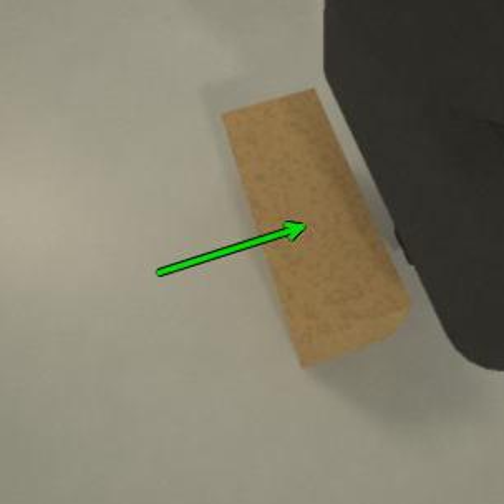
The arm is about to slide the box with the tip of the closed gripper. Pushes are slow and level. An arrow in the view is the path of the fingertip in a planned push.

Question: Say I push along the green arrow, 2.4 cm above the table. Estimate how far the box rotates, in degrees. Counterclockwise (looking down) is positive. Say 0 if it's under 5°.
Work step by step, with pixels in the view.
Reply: The push goes from [159, 272] to [301, 227].
In the view, it goes mostly right.
The center of mass is at [308, 227].
The push's line passes through the center of mass.
Pushing right, through the center of mass, slides it with almost no turn.
Answer: 0
